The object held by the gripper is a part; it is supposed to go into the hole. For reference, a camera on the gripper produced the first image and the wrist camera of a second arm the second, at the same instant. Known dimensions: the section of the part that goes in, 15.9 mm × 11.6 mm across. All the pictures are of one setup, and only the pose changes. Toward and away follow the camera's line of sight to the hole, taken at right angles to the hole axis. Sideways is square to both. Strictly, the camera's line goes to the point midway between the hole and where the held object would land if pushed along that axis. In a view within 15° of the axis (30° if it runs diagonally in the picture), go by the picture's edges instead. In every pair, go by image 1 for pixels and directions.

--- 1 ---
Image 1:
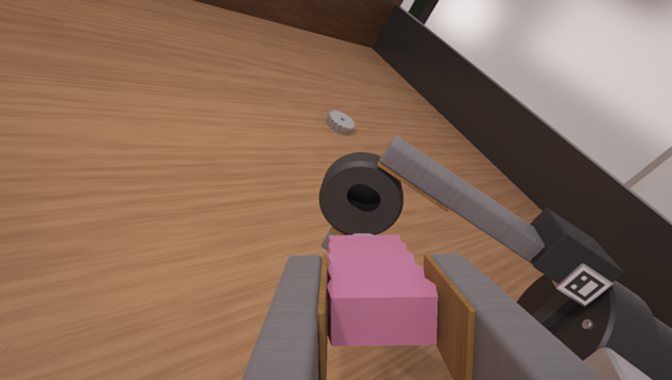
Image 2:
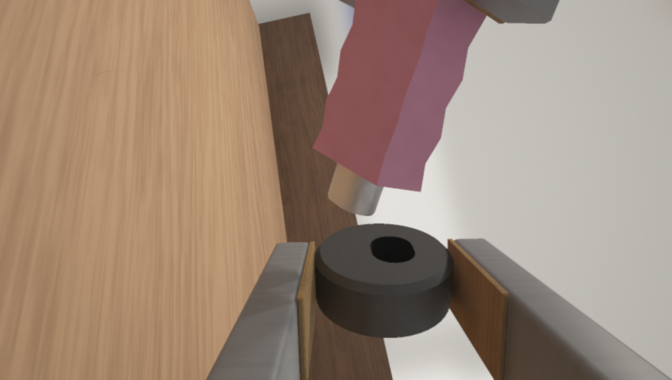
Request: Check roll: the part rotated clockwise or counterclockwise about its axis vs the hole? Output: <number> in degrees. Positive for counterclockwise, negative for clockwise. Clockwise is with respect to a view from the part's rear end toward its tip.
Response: 32
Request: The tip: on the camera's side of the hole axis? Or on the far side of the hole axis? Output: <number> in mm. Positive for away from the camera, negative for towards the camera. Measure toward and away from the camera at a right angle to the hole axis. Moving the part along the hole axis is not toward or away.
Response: 16.0
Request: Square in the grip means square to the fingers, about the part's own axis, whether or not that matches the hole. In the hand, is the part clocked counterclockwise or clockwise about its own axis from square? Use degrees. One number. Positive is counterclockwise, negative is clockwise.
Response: 0
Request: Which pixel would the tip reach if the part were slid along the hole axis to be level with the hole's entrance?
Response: [363, 224]

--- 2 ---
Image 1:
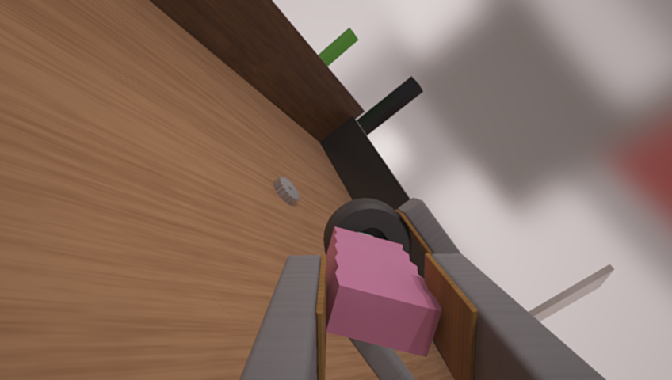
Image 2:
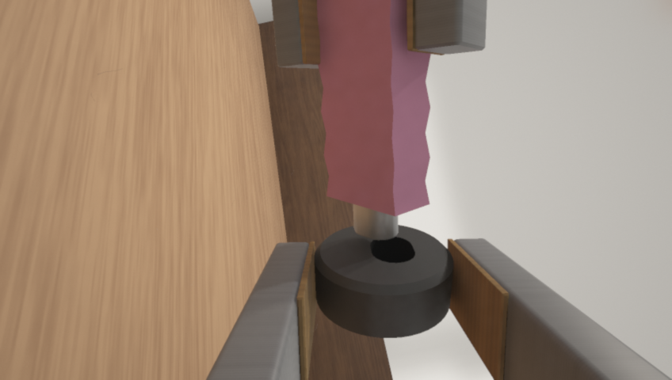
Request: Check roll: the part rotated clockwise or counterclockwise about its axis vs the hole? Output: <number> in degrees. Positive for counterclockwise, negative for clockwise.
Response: 38
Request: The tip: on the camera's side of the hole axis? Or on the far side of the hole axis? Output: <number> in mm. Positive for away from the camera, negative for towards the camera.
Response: -4.2
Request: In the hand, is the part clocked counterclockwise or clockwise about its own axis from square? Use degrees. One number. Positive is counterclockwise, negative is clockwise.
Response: -16
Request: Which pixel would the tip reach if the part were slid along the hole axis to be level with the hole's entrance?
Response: [360, 242]
